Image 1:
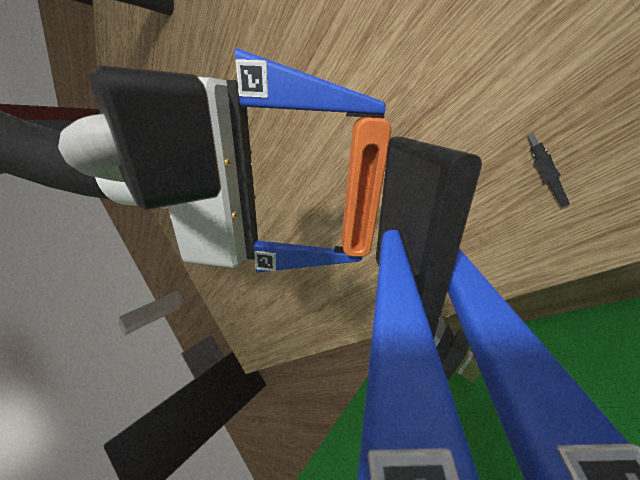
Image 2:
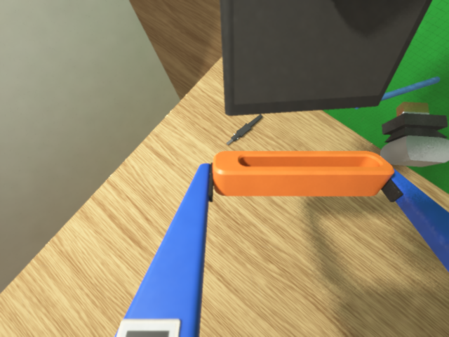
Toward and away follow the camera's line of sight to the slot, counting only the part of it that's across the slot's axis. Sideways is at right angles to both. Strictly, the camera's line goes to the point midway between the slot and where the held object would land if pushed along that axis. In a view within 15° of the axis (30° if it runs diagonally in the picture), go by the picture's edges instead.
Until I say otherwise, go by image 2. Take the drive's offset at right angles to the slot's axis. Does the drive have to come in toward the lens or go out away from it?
in
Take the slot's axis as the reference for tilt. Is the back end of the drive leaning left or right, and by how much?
Left, 2.1°
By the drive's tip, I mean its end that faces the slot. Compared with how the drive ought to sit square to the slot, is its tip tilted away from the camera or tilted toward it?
Away from the camera
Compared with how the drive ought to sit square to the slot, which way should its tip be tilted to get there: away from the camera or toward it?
Toward it
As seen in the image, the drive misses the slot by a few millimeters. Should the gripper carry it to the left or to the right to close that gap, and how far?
To the right, 11 mm
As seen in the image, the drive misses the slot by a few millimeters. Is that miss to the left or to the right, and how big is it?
To the left, 11 mm
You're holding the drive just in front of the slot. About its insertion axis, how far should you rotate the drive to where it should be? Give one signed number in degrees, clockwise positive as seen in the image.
+2.9°
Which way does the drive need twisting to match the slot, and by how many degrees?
Clockwise, 2.9°
